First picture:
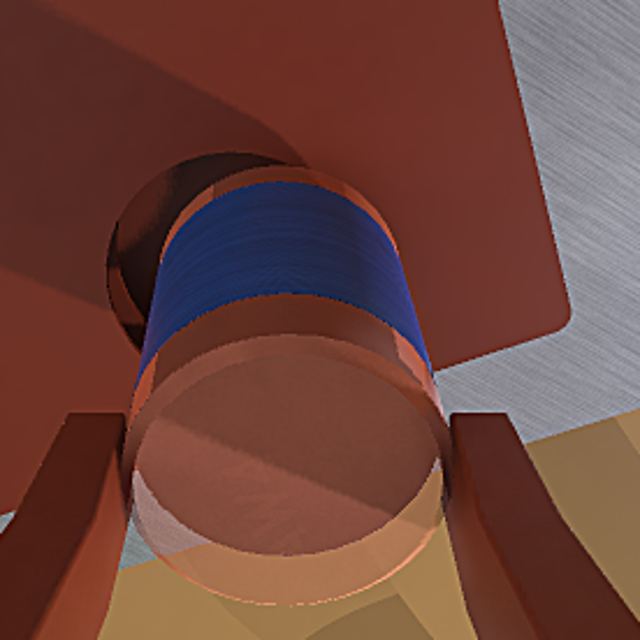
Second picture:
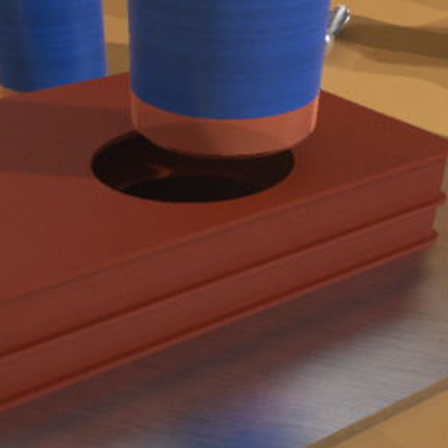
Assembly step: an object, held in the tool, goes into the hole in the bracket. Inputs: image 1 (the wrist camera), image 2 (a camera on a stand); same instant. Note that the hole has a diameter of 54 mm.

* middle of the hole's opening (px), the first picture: (235, 283)
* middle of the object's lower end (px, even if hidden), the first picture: (279, 281)
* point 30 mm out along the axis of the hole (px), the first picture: (230, 347)
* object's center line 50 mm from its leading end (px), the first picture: (285, 413)
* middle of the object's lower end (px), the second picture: (222, 123)
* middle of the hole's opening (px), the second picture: (192, 158)
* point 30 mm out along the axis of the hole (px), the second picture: (191, 39)
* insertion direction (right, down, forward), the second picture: [0.02, 0.79, 0.61]
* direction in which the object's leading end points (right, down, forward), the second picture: [0.00, 0.77, 0.64]
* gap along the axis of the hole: 7.3 mm
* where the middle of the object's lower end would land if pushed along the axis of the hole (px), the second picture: (222, 150)
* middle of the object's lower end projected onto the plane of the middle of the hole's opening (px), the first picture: (279, 267)
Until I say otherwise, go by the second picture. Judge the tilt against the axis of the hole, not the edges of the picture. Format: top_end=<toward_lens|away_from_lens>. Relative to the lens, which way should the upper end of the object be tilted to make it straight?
top_end=away_from_lens
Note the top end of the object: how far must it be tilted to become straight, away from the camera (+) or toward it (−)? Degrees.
2°
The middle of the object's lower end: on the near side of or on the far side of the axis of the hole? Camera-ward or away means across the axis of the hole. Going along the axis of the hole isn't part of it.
far side
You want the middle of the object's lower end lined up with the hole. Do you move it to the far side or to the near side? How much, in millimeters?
near side, 5.4 mm
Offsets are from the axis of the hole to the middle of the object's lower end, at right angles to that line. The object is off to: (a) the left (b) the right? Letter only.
b
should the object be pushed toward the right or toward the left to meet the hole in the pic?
toward the left
